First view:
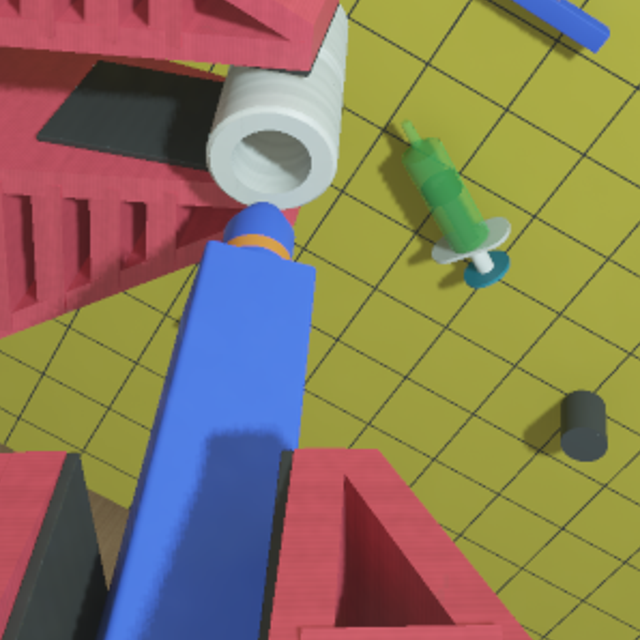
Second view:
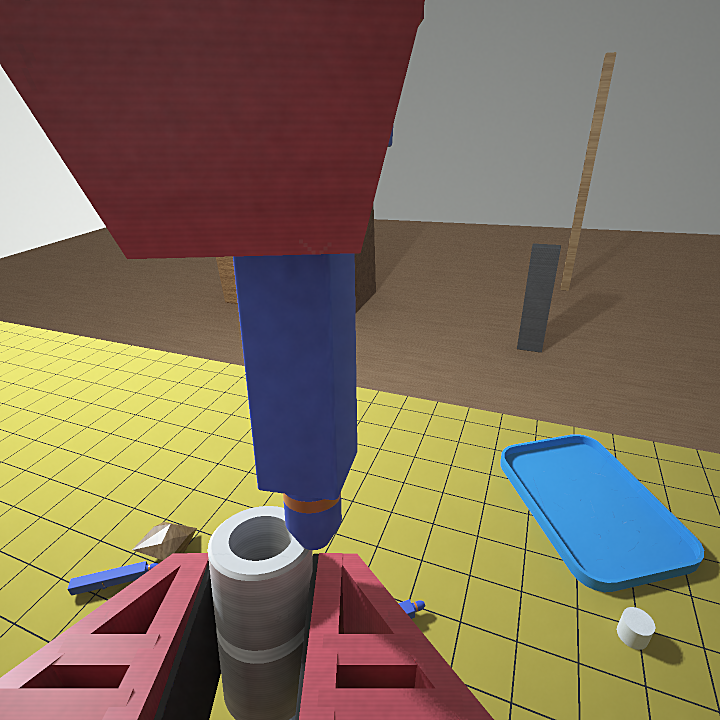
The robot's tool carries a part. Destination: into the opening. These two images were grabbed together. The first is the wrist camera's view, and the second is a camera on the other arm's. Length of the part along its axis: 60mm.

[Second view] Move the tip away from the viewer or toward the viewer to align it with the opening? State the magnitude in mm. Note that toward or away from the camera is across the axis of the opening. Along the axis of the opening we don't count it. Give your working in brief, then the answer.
The second view: tip at [314, 538], opening at [261, 536]
The first view: tip at [263, 217], opening at [271, 162]
Let g be the gap along the axis, d the offset away from the second view's camera, and s the offset to the right in the second view
s ≈ 5.7 mm
In the second view it looks -1.0 mm out along the axis: 0.75 g + 0.66 d - 0.05 s = -1.0
In the first view it looks 0.1 mm across the axis (right is positive): 0.97 d + 0.25 s = 0.1
Solving: g = 0.2 mm, d = -1.4 mm
Final answer: 1.4 mm away
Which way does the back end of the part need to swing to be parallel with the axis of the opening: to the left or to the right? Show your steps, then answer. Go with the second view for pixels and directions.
Tip at [314, 538]
20 mm back along its center line: [304, 363]
If it were straight, that would be at [313, 363]
The difference has a component of 9.0 px to the left
At about 11.02 px/mm, that's 9.0 / 11.02 = 0.8 mm
Its back end leans asin(0.8 / 20) = 2° that way, so its tip points to the right
Final answer: right
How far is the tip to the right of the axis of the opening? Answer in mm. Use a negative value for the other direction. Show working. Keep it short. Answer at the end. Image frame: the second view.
Tip at [314, 538], opening at [261, 536]
Gap along the axis ≈ 0.2 mm
Pushed straight in, it lands at [314, 540]
Its miss has a component of 53.8 px to the right
Scale that way ≈ 9.5 px/mm
Offset = 53.8 / 9.5 = 5.7 mm
Final answer: 5.7
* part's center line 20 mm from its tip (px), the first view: [227, 409]
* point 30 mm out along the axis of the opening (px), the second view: [244, 251]
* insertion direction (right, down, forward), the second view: [-0.03, 0.94, 0.34]
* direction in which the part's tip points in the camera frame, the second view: [0.01, 0.94, 0.35]
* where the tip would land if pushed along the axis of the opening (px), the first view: [263, 215]
